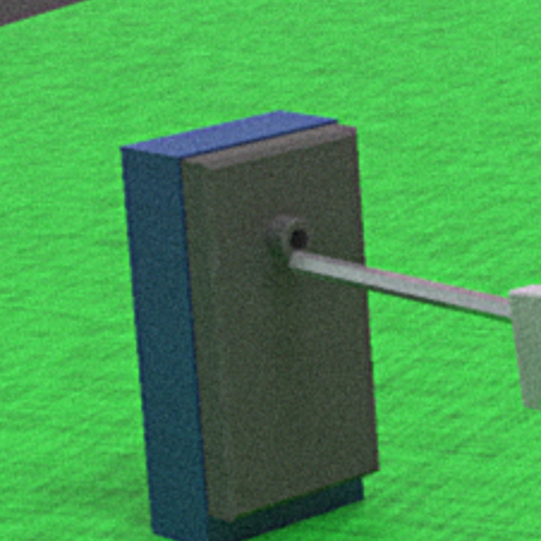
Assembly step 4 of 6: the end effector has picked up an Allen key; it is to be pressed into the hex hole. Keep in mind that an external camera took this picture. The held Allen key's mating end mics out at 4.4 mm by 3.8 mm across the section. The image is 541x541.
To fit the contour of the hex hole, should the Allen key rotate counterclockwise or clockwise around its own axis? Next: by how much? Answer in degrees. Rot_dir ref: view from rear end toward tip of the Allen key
Hard to tell from this view: probably between 15° clockwise and 18° counterclockwise. A closer look or another angle would help.
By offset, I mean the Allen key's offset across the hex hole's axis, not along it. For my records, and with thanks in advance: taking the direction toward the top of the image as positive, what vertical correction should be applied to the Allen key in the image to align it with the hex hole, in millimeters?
+4 mm
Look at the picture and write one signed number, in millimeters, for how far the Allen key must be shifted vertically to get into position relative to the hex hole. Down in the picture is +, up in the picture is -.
-4 mm
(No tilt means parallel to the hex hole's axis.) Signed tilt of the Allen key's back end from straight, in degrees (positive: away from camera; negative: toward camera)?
+7°
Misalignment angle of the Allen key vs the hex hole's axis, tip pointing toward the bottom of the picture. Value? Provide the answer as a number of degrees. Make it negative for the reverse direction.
-1
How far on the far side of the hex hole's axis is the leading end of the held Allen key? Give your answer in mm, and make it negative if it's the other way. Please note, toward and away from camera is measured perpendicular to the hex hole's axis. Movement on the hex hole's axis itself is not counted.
0
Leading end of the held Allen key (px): (295, 261)
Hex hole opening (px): (298, 240)
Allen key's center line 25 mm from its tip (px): (393, 284)
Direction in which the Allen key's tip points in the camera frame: [-0.70, -0.12, 0.70]
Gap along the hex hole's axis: 0 mm
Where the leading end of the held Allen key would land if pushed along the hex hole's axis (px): (293, 261)
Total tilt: 7°
